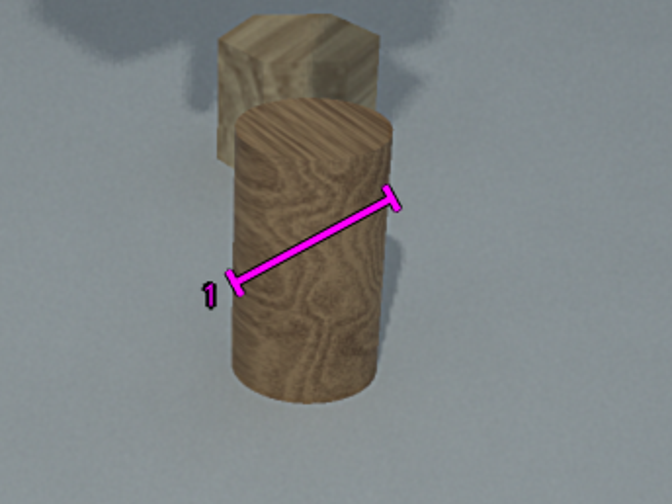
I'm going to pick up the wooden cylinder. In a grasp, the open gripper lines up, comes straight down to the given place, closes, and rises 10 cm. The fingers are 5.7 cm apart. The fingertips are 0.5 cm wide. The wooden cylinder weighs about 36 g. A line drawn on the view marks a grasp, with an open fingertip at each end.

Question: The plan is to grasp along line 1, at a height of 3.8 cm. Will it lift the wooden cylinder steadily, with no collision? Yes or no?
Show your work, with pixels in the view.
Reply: Open fingertips: (234, 283) and (391, 198)
Way in: clear.
The fingers overlap it by 2.4 cm from their tips.
Width at the pads: 3.3 cm
Once gripped, the pads press on it about 10° from head-on.
Weight: about 36 g
Center of mass: (308, 250), 0.6 cm horizontally from the middle of where it's gripped
The pads can hold that.
Answer: Yes
